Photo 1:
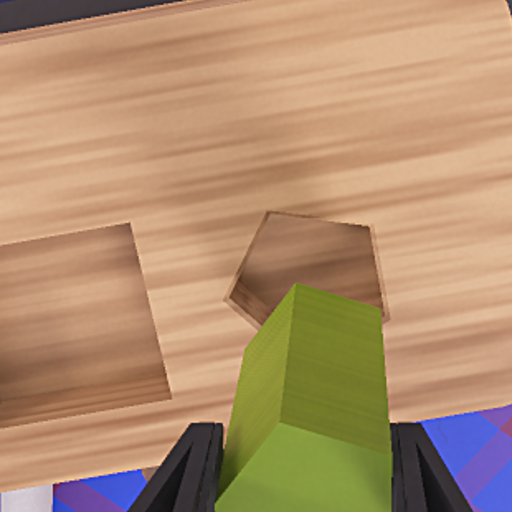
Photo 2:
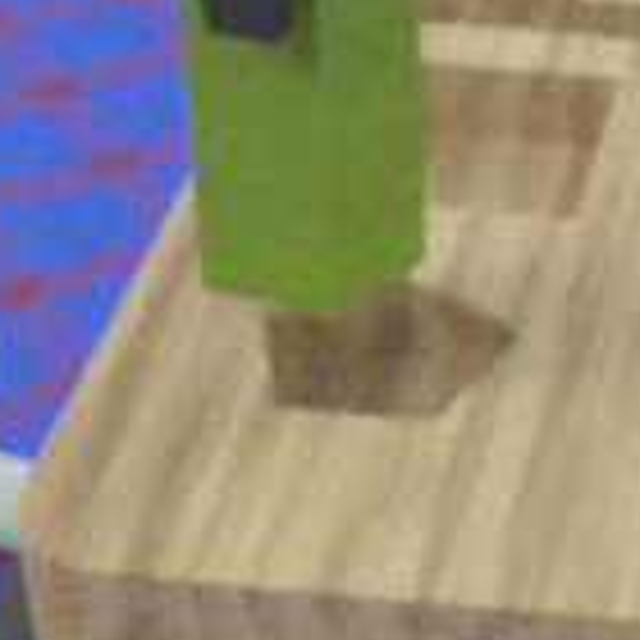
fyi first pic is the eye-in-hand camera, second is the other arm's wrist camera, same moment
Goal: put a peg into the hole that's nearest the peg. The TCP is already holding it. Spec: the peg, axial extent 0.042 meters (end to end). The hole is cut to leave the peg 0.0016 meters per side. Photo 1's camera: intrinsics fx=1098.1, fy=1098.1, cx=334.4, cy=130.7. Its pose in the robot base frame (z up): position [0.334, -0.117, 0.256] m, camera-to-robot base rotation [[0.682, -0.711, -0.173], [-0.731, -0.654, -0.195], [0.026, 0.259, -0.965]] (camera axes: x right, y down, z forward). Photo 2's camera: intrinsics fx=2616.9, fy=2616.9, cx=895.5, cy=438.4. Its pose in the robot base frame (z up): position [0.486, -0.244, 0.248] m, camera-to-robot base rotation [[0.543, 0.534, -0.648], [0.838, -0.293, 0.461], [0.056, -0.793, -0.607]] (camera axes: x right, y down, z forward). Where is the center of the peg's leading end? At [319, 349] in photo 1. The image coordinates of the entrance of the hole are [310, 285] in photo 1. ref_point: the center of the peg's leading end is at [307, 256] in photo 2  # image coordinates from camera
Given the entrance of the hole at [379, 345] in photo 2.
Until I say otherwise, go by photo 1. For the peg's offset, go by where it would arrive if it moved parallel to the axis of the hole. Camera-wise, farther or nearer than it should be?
Farther
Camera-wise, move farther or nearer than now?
Nearer
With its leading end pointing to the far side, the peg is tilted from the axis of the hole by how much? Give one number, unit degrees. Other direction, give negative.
1
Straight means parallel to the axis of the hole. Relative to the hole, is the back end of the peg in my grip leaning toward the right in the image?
No
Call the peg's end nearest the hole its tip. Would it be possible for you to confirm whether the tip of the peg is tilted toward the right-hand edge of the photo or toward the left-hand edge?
It is tilted toward the right-hand edge.
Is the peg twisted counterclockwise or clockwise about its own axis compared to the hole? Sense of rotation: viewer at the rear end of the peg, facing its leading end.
Clockwise
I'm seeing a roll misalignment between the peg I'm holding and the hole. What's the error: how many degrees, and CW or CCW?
10° CW
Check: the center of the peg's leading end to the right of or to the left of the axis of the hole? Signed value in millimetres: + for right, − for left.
1.2
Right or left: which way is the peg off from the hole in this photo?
It's off to the right.
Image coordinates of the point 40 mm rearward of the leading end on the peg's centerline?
[311, 498]
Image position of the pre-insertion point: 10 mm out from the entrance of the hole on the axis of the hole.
[311, 311]
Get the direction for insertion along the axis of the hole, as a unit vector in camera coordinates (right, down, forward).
[-0.03, -0.26, 0.97]
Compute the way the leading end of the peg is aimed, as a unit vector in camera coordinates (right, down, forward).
[0.01, -0.24, 0.97]
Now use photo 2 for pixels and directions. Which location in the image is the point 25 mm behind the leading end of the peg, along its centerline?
[294, 25]
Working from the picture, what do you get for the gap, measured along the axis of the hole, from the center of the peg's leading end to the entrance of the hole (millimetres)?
10.1 mm
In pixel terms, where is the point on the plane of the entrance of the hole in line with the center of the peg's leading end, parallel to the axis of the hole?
[316, 341]
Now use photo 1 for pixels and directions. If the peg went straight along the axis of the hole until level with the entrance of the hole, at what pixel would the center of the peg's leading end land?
[318, 320]
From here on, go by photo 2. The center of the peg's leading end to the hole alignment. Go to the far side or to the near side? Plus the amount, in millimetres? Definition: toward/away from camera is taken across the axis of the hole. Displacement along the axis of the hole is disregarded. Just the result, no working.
Near side, 1.6 mm
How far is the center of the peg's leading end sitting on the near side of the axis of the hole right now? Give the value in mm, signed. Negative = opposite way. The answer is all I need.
-1.6
